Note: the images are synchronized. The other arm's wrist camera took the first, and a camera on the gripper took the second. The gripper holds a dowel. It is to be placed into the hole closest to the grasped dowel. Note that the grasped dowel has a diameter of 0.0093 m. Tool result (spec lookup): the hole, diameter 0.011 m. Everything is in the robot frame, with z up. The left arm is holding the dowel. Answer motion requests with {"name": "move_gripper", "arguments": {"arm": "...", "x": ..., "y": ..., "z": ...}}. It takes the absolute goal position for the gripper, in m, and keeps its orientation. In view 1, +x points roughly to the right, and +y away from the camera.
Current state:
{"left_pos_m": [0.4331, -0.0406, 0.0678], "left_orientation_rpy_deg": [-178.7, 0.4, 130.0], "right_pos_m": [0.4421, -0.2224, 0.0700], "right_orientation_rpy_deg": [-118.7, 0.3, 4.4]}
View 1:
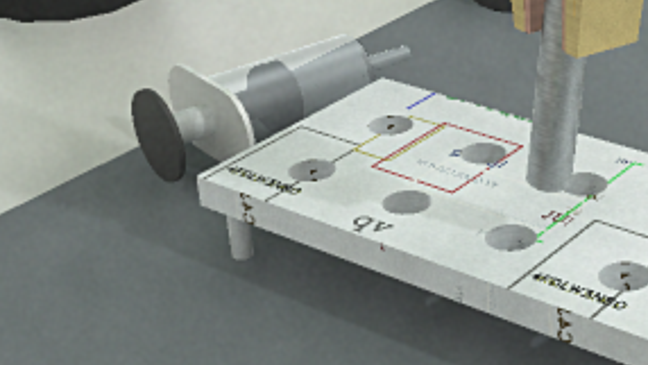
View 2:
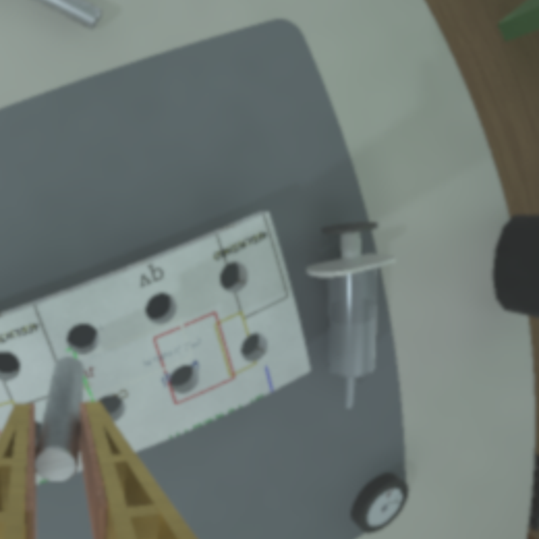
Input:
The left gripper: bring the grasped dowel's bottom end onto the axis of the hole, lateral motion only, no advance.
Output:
{"name": "move_gripper", "arguments": {"arm": "left", "x": 0.4251, "y": -0.0403, "z": 0.0678}}
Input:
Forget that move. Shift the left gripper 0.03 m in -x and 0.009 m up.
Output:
{"name": "move_gripper", "arguments": {"arm": "left", "x": 0.4031, "y": -0.0406, "z": 0.0768}}
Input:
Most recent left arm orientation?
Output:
[-178.7, 0.4, 130.0]
